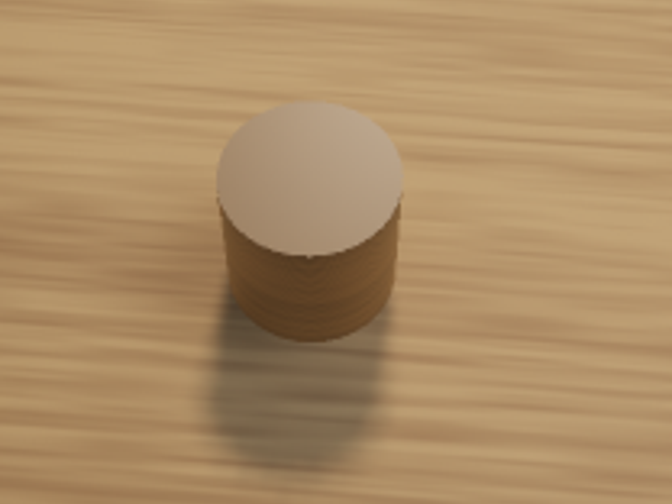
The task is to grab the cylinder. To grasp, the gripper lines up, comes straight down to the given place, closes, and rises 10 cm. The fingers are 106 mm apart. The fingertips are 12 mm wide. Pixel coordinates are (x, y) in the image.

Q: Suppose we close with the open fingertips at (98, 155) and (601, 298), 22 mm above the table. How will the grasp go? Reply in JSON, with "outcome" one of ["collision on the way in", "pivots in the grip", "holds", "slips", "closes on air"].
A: {"outcome": "holds"}
